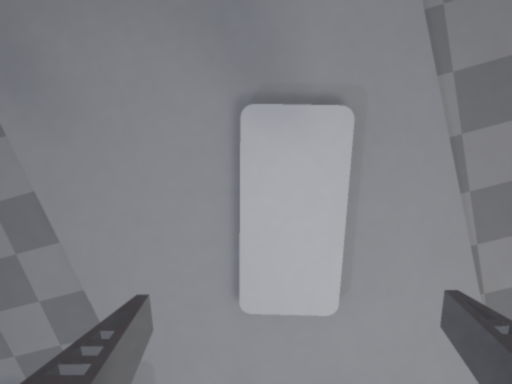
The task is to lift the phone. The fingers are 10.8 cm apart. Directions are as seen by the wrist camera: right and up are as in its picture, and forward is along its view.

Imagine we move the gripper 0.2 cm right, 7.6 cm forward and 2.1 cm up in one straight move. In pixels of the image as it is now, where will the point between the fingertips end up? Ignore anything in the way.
[284, 232]

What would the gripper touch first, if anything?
Nothing

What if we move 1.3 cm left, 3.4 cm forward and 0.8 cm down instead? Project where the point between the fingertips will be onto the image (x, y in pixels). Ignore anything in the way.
[259, 303]

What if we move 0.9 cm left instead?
[272, 310]

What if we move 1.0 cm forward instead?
[292, 302]

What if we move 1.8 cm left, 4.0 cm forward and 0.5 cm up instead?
[249, 272]

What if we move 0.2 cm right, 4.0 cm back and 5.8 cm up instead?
[318, 139]

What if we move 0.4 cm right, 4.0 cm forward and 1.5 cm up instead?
[294, 253]

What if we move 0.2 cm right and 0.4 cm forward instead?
[299, 307]
